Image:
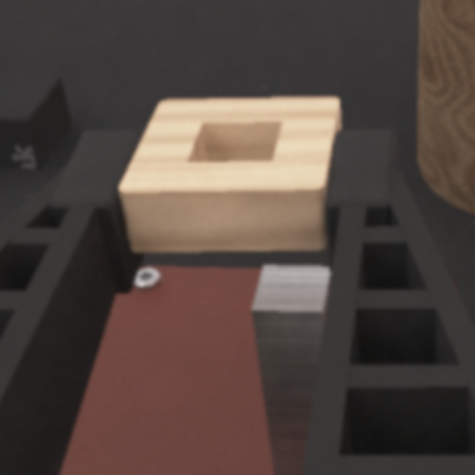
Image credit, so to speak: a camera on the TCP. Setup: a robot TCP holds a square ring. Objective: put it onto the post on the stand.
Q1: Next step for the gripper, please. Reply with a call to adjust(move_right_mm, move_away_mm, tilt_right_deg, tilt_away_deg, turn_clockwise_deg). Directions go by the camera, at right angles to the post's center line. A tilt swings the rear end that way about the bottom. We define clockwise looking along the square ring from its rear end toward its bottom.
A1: adjust(4.9, -1.4, 0, -4, 2)

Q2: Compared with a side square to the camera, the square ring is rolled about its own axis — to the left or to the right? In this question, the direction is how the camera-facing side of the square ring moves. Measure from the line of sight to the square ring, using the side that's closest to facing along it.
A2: left

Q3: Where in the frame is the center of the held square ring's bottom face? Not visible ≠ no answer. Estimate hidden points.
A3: (244, 200)

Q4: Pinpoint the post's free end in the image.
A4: (292, 288)

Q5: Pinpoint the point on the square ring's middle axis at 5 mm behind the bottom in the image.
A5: (239, 167)

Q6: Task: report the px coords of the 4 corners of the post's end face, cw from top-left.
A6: (263, 265), (331, 267), (322, 312), (251, 310)

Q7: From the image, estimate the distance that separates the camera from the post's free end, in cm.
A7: 15.7 cm

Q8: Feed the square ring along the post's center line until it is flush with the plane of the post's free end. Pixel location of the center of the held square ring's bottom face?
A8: (255, 286)

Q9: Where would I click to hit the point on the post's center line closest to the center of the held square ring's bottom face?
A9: (282, 202)

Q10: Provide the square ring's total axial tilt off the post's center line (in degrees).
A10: 4
